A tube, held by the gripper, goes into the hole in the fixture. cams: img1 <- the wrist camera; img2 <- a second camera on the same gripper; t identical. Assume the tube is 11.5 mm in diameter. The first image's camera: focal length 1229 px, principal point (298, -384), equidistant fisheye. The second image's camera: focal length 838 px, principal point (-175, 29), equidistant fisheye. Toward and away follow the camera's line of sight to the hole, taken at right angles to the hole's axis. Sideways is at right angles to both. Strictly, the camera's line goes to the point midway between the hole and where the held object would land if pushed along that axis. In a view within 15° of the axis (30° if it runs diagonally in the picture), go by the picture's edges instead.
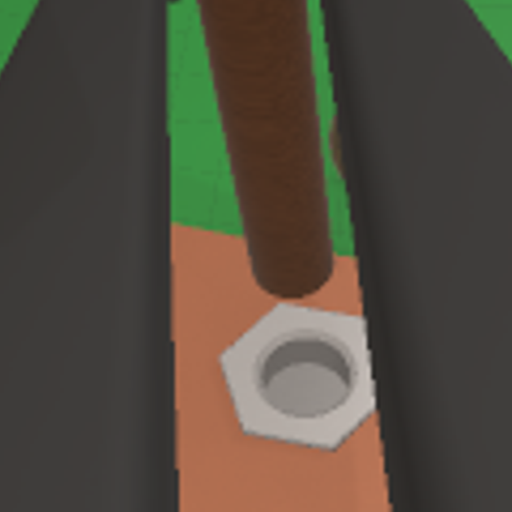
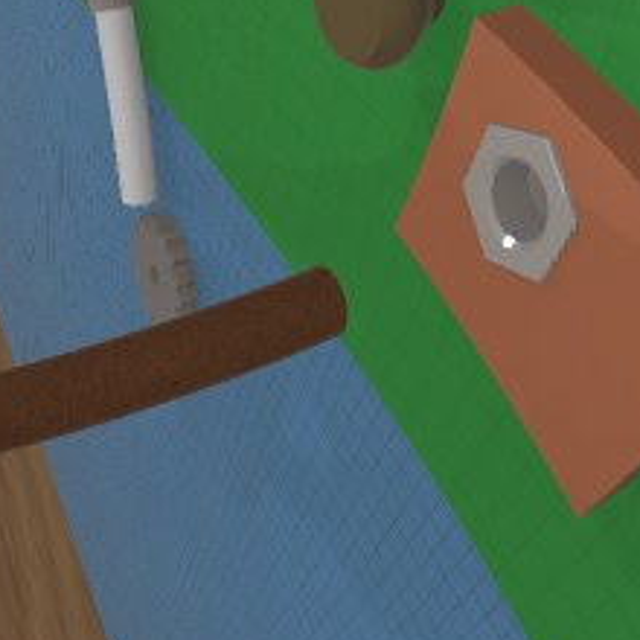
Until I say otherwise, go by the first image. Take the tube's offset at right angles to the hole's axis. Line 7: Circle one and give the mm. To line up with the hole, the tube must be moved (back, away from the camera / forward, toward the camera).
Back, away from the camera, 3 mm
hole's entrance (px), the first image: (305, 372)
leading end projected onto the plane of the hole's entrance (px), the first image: (298, 388)
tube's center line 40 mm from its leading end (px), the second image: (85, 388)

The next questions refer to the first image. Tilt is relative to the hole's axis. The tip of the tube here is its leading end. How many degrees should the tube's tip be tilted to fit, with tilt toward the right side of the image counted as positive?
-3°

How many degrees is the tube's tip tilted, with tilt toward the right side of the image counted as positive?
3°
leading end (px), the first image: (292, 263)

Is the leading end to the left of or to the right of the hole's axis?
left
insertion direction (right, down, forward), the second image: [0.98, -0.18, 0.01]
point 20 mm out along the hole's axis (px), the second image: (437, 237)
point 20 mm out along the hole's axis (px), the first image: (303, 322)
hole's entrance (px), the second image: (514, 203)
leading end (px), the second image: (327, 301)
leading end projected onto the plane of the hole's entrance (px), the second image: (524, 218)
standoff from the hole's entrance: 45 mm
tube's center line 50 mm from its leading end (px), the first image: (258, 42)
